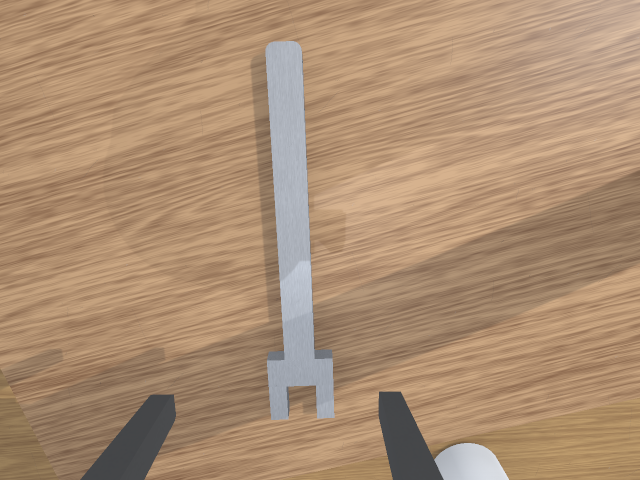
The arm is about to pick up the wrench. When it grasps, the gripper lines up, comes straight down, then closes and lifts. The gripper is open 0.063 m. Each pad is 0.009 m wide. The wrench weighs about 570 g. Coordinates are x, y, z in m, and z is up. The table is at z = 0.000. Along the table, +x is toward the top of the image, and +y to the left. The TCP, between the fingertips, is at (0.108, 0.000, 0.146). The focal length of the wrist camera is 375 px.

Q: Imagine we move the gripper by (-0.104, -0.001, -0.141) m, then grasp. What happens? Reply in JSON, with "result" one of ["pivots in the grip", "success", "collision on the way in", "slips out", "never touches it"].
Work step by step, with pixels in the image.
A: Open fingertips: (259, 401) and (345, 400)
Their height above the table: 0.005 m
Way in: clear.
The fingers overlap it by 0.007 m from their tips.
Width at the pads: 0.045 m
Once gripped, the pads press on it head-on.
Weight: about 570 g
Center of mass: (295, 266), 0.104 m horizontally from the middle of where it's gripped
That's more twist than the pads can resist.
Answer: {"result": "pivots in the grip"}

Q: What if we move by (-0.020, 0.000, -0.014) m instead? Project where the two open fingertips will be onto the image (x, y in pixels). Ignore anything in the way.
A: (194, 428) and (370, 425)

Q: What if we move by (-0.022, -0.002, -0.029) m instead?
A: (213, 403) and (371, 401)

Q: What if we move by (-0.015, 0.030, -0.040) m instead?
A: (141, 372) and (291, 370)

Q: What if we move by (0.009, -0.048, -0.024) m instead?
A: (327, 339) and (498, 337)

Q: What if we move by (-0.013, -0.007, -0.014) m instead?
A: (213, 410) and (391, 408)

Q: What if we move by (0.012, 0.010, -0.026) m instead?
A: (169, 330) and (340, 328)

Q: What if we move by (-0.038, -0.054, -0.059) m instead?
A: (337, 391) and (467, 390)
